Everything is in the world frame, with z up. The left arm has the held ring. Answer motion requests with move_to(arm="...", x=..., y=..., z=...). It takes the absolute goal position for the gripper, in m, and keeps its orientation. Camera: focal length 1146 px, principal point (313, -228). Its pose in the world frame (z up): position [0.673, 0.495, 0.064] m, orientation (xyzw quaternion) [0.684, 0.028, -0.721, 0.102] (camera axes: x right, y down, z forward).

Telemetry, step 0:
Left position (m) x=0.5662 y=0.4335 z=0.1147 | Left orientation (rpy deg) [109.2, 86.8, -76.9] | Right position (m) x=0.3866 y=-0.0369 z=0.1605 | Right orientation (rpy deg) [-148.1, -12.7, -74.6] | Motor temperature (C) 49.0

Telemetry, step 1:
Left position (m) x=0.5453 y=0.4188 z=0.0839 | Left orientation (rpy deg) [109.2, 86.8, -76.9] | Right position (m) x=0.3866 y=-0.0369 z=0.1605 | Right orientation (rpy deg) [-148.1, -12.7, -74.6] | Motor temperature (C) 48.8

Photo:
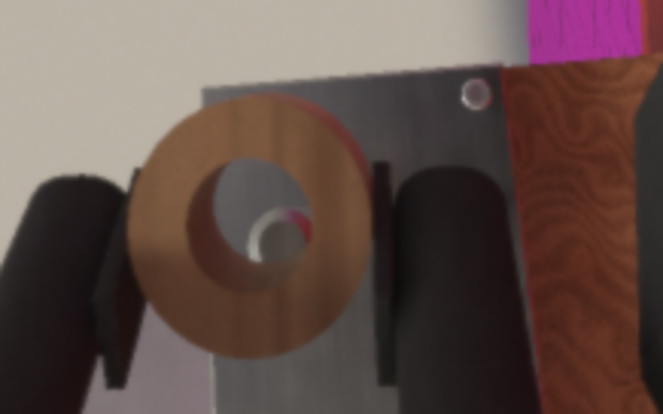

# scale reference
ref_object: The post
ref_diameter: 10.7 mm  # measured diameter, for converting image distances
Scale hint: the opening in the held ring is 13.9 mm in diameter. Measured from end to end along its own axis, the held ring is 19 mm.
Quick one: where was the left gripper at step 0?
x=0.5662 y=0.4335 z=0.1147

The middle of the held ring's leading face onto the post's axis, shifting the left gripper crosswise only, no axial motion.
move_to(arm="left", x=0.5484, y=0.4137, z=0.0864)
